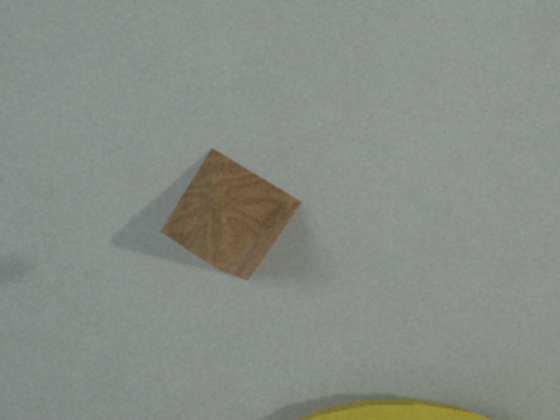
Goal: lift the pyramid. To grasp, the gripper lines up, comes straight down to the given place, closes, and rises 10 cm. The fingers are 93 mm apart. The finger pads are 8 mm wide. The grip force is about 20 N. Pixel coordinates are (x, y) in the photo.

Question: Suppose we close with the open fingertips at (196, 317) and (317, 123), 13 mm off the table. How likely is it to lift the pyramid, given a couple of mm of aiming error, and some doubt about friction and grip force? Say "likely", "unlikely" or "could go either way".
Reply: likely
